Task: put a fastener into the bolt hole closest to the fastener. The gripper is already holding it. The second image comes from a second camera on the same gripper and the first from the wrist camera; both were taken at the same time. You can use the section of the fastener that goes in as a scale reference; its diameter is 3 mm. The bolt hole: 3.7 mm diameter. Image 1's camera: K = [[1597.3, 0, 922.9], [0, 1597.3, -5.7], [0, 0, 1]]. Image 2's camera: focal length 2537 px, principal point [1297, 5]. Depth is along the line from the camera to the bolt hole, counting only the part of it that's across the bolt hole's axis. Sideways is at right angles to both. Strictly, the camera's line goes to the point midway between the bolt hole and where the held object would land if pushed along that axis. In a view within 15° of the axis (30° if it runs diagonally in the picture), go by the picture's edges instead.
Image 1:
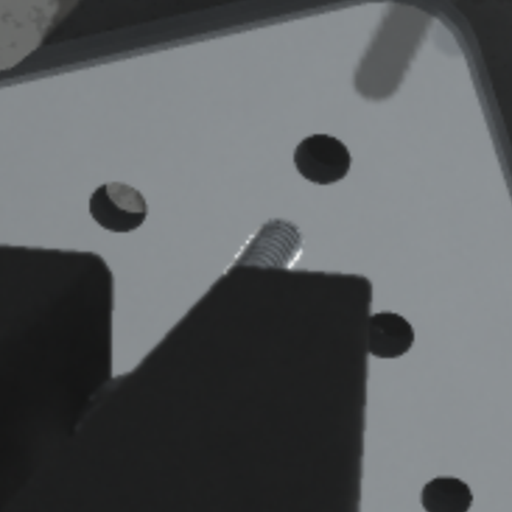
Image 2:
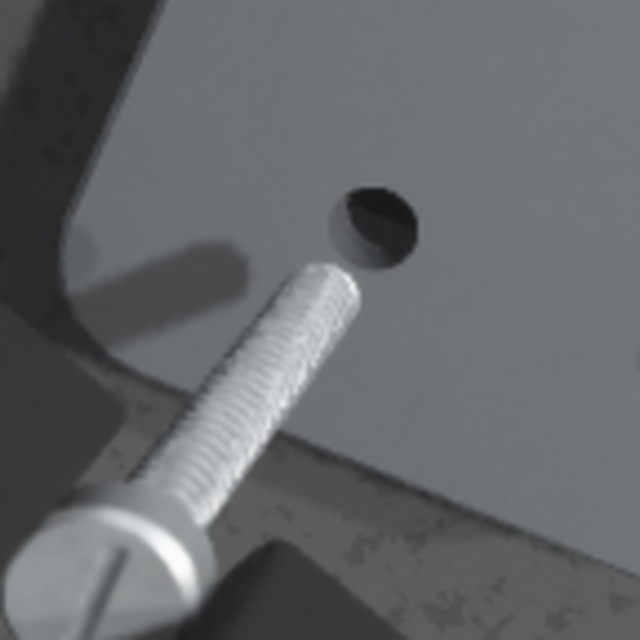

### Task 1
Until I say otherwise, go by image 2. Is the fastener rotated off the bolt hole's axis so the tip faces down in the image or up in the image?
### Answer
up

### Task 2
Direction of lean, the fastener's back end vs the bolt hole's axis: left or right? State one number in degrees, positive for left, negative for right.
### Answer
1

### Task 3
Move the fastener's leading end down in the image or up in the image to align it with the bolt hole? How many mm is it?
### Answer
1 mm down

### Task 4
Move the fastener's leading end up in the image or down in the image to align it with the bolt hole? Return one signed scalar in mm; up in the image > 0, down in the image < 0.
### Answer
-1
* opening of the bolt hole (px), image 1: [322, 159]
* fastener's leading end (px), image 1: [280, 239]
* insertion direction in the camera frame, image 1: [-0.11, -0.31, 0.95]
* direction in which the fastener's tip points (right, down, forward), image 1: [-0.09, -0.26, 0.96]
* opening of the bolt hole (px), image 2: [373, 228]
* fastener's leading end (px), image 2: [321, 296]
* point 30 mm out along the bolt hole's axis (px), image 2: [131, 522]
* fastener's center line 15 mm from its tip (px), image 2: [193, 468]
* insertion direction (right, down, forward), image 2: [-0.10, -0.22, 0.97]
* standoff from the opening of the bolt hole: 10 mm
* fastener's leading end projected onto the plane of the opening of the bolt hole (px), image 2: [387, 216]
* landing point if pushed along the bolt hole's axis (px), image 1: [321, 170]

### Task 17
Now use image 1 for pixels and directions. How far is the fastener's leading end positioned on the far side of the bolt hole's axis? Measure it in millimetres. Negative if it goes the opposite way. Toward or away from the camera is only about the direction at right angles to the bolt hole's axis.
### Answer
1

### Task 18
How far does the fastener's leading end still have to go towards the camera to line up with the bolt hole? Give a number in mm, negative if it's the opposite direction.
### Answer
1
